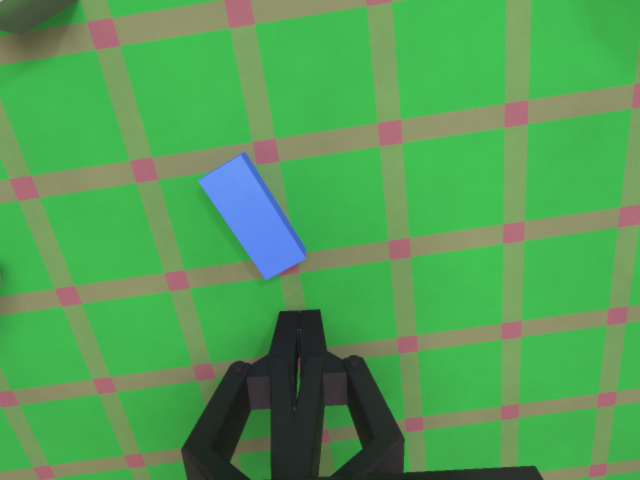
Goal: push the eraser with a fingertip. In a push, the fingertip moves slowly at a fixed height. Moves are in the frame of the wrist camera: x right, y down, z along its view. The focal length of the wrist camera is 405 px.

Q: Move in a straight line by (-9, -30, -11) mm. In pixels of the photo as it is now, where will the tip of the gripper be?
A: (279, 261)

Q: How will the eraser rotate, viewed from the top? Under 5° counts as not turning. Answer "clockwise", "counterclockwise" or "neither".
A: neither

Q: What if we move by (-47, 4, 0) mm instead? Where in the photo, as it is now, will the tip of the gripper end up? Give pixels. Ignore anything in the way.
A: (201, 331)

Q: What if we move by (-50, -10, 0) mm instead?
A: (195, 302)
